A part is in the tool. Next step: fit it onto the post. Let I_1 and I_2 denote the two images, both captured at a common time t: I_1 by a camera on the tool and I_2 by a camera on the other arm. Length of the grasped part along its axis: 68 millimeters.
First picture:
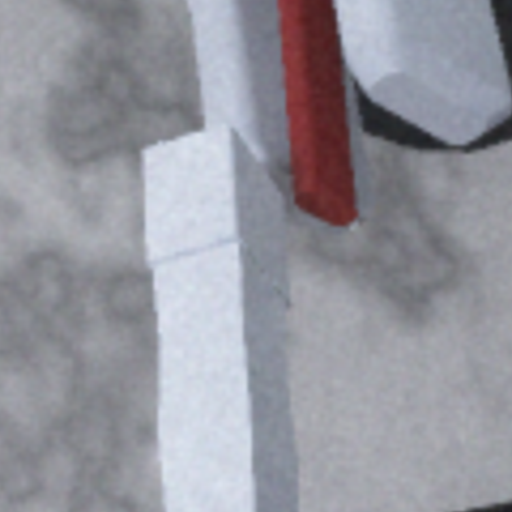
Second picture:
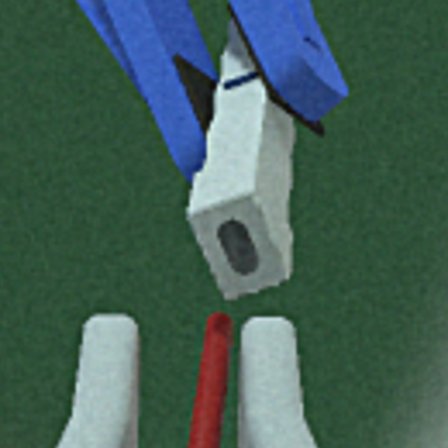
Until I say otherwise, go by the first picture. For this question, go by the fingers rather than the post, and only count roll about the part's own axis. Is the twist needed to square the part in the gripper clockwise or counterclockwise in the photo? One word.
clockwise
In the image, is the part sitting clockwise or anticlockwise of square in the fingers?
anticlockwise
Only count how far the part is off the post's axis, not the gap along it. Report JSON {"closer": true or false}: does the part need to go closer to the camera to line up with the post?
{"closer": false}
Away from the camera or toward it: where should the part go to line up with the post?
Away from it
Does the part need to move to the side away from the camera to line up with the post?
Yes
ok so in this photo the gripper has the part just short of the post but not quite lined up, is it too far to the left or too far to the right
too far to the left
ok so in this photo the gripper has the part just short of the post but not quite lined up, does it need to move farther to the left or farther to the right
farther to the right
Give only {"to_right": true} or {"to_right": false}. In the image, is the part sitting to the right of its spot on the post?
{"to_right": false}
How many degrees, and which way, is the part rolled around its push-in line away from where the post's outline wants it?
24° clockwise.
